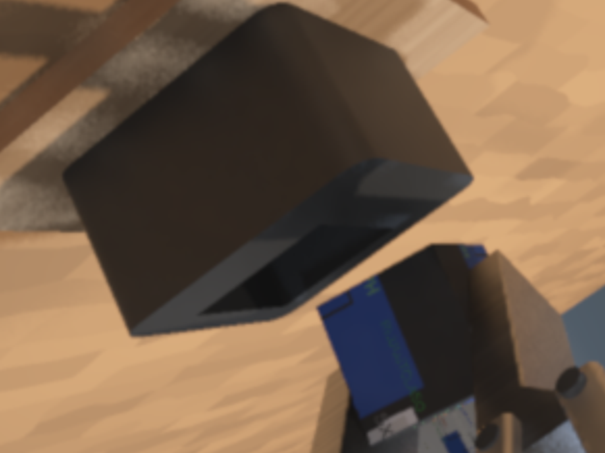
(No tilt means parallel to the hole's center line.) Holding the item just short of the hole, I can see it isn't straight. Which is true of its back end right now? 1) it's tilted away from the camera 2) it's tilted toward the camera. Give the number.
1
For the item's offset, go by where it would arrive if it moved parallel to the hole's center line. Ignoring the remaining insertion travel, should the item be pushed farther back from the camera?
No.
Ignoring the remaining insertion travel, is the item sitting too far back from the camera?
Yes.
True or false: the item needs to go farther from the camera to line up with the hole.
False
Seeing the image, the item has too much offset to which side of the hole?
The right
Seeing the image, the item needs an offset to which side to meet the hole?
The left
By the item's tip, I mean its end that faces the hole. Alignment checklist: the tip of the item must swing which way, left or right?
left
